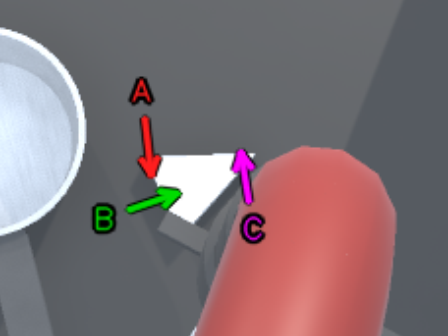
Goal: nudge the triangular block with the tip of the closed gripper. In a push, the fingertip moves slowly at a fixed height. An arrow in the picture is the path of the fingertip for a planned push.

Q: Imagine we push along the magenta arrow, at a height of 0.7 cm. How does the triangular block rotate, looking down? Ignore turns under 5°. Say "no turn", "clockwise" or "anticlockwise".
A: anticlockwise

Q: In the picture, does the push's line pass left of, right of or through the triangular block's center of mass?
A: Right of it

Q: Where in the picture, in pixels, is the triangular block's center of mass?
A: (194, 183)
